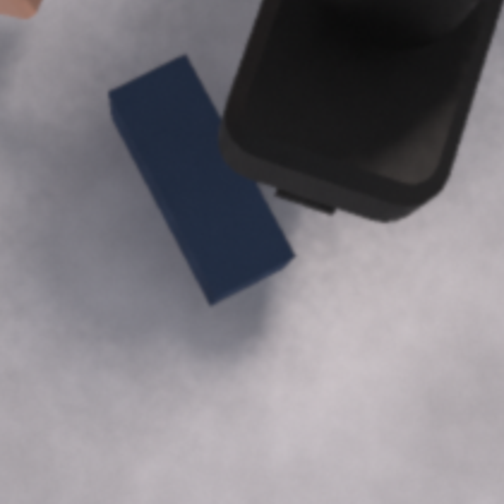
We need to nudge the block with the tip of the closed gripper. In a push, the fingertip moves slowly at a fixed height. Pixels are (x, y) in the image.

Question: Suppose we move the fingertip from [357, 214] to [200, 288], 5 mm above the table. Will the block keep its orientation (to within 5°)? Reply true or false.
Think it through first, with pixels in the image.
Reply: In the image, it goes mostly left.
The center of mass is at [198, 183]. Projected to the push's height, it's at [196, 190].
The push's line passes below the center of mass.
Pushing left, below the center of mass, turns it clockwise.
Answer: false
